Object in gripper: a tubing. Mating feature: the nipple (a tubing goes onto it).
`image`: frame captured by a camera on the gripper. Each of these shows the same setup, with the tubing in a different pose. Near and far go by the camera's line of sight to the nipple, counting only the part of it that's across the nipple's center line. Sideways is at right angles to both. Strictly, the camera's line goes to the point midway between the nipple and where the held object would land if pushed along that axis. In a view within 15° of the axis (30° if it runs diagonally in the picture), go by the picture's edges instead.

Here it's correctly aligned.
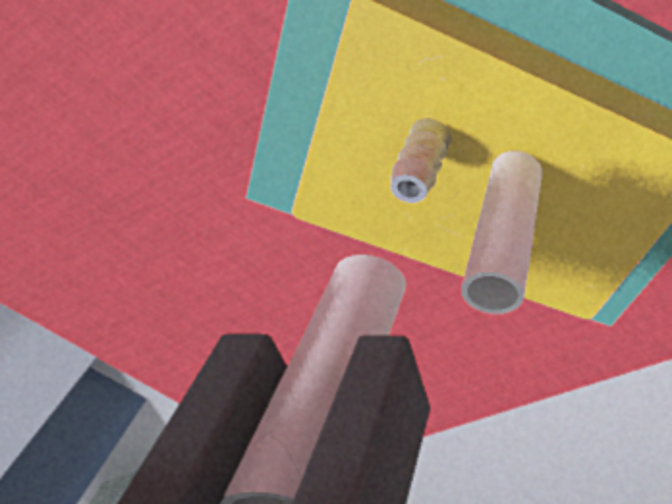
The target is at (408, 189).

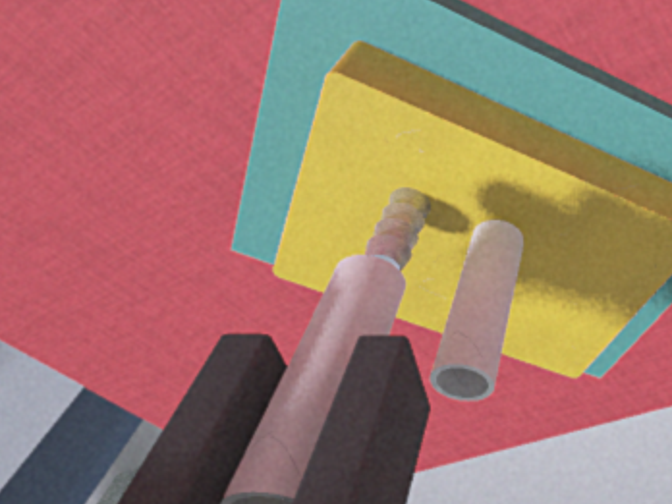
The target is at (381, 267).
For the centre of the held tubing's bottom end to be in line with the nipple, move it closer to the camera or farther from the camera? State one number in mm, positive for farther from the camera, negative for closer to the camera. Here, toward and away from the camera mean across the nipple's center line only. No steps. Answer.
14.0
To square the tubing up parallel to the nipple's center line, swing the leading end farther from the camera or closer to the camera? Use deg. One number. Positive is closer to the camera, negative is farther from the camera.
1
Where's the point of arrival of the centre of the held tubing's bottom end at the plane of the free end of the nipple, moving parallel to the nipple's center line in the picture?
(393, 229)
